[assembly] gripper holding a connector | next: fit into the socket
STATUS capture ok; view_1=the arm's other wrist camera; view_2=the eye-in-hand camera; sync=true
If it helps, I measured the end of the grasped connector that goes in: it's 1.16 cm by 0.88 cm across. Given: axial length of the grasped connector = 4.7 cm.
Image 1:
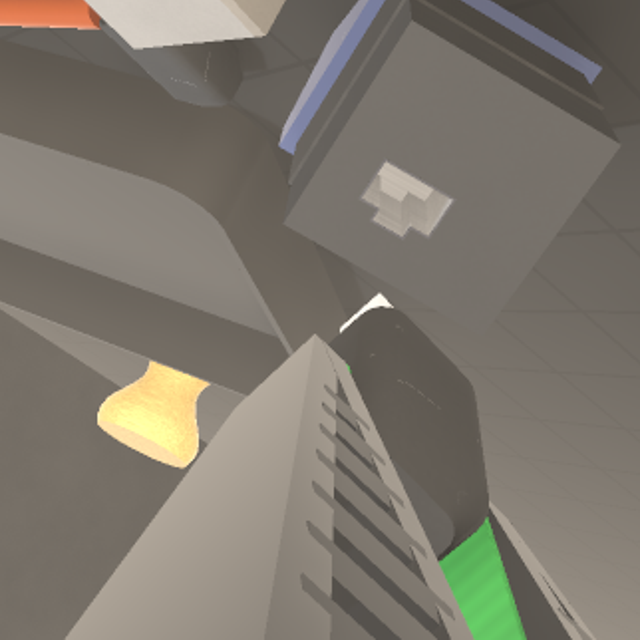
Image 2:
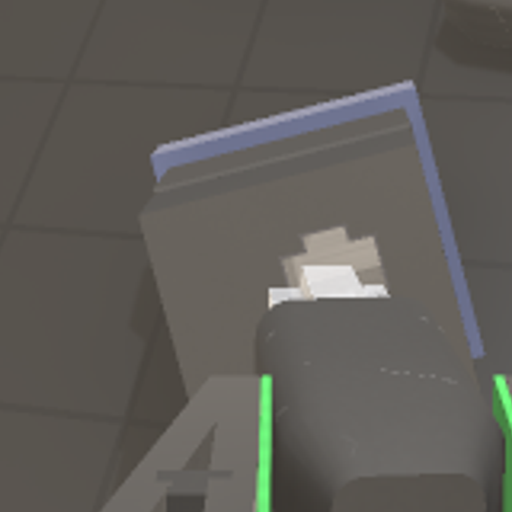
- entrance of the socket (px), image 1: (407, 199)
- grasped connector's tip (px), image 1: (392, 343)
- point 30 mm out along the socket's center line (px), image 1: (411, 281)
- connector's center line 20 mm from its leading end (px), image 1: (388, 403)
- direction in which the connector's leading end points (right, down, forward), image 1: [0.10, -0.18, 0.98]
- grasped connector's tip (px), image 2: (325, 317)
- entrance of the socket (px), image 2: (334, 274)
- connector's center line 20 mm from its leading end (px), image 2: (353, 392)
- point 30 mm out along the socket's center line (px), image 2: (334, 333)
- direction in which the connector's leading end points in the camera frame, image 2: [-0.09, -0.16, 0.98]
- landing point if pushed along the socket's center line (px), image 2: (327, 240)
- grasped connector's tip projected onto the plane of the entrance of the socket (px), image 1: (390, 221)
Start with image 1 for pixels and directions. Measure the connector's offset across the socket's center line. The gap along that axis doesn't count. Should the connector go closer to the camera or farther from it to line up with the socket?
Closer
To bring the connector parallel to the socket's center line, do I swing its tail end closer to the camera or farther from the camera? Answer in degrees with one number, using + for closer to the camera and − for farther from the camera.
-9
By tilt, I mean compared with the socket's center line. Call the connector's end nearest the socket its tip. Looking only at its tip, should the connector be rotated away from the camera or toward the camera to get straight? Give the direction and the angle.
Toward the camera, 9°
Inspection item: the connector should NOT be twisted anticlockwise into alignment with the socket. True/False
False
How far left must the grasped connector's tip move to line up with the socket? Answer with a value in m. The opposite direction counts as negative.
-0.0027
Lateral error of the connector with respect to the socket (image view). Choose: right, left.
Left
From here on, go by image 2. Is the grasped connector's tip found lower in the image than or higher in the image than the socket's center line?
higher
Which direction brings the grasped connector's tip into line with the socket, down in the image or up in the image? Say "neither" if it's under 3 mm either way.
down
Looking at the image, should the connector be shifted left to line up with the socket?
No
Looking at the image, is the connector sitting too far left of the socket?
Yes
